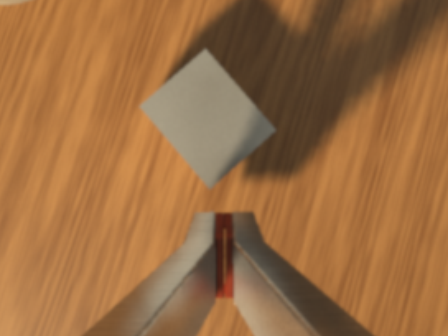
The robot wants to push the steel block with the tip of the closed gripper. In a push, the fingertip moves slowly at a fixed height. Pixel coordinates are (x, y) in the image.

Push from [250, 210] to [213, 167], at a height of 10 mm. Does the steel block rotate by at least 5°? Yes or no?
Yes
